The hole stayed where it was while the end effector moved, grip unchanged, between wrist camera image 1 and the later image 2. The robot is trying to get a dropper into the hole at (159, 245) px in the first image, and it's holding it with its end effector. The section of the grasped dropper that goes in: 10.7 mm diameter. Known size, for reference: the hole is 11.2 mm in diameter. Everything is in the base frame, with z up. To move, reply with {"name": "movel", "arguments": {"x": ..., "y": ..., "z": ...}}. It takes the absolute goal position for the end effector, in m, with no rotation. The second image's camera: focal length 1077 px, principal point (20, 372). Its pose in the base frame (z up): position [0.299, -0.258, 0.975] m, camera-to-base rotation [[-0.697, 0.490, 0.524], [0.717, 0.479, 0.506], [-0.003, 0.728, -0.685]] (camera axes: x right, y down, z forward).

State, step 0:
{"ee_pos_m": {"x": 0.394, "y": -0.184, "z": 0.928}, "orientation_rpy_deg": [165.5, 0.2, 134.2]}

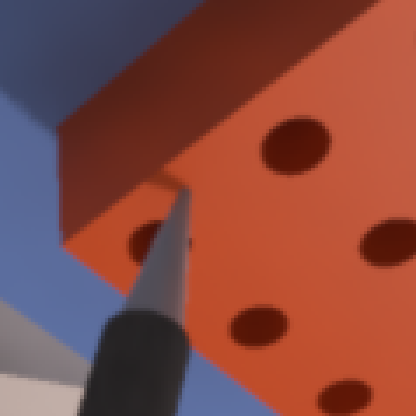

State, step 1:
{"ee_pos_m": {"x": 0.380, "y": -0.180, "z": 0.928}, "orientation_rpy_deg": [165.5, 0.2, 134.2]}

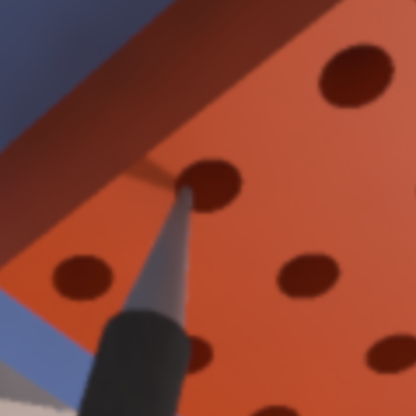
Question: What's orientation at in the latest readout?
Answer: [165.5, 0.2, 134.2]
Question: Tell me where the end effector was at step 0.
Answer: {"x": 0.394, "y": -0.184, "z": 0.928}
